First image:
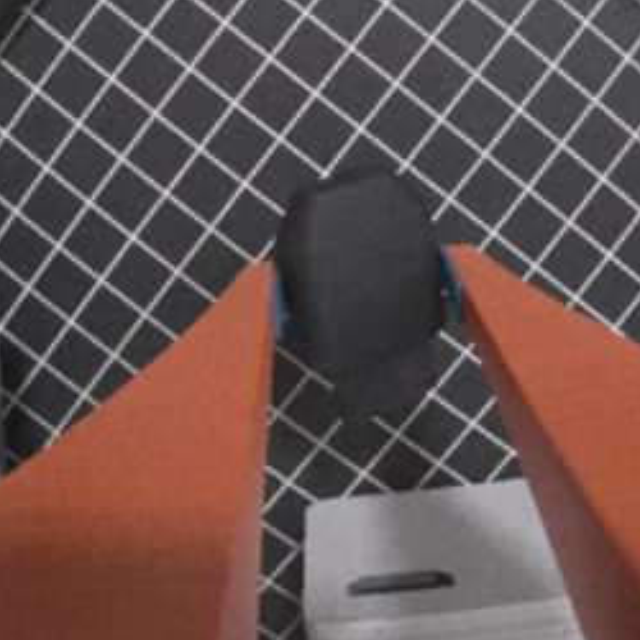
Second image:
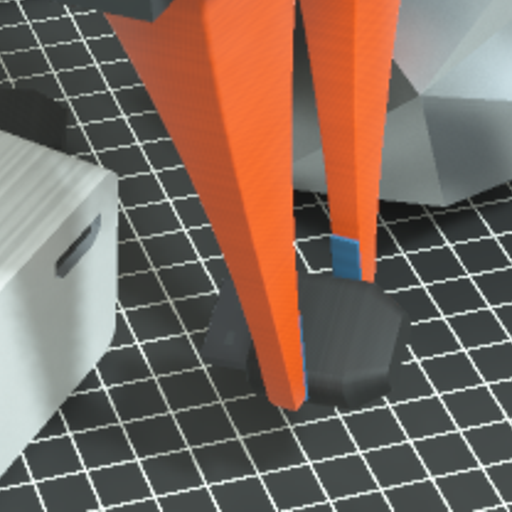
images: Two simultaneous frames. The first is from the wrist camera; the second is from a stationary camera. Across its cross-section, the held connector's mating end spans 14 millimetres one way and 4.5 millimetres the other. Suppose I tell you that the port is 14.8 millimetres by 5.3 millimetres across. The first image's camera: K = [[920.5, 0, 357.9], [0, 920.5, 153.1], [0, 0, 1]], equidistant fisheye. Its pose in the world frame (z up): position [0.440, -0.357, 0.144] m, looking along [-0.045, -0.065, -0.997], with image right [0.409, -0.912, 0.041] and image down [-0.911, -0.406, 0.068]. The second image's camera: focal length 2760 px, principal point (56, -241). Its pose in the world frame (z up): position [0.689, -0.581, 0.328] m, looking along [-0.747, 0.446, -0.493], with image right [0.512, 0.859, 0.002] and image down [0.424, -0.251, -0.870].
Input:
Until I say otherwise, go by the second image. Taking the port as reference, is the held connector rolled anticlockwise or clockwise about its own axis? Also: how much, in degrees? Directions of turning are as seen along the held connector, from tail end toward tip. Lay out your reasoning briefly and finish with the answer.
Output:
Across its tip, its midline runs from (202, 362) to (226, 284)
Matched to the port, that would run from (198, 349) to (230, 297)
So it's rolled about 26° anticlockwise
Answer: 26° anticlockwise
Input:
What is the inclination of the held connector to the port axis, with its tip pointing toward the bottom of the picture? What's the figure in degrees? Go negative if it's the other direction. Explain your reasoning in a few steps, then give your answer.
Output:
Tip at (214, 323)
30 mm back along its center line: (389, 349)
If it were straight, that would be at (383, 388)
The difference has a component of 38.4 px toward the top of the picture
At about 6.42 px/mm, that's 38.4 / 6.42 = 6.0 mm
Its tail end leans asin(6.0 / 30) = 12° that way, so its tip points toward the bottom of the picture
Answer: 12
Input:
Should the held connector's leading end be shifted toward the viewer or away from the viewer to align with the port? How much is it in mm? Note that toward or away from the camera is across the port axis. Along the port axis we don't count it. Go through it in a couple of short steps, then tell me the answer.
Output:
The second image: tip at (214, 323), port at (78, 249)
The first image: tip at (386, 402), port at (400, 582)
Let g be the gap along the axis, d the offset away from the second image's camera, and s the offset downward in the second image
s ≈ 3.3 mm
In the second image it looks 24.9 mm out along the axis: 0.92 g + 0.38 d = 24.9
In the first image it looks 0.0 mm across the axis (right is positive): -0.75 d + 0.66 s = 0.0
Solving: g = 25.9 mm, d = 2.9 mm
Answer: 2.9 mm toward
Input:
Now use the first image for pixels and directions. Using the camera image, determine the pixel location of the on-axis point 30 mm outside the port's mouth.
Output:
(385, 382)
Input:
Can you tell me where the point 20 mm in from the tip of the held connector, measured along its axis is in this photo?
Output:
(360, 266)
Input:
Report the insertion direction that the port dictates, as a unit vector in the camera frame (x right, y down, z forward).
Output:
[0.08, 0.99, 0.07]
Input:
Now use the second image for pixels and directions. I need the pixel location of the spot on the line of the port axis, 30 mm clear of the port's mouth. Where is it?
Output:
(239, 310)
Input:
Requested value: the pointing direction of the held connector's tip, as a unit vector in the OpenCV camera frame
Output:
[-0.90, -0.05, 0.44]
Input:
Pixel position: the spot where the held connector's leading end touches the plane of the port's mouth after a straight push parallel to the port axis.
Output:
(77, 270)
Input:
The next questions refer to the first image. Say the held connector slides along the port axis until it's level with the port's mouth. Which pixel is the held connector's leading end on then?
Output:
(398, 567)
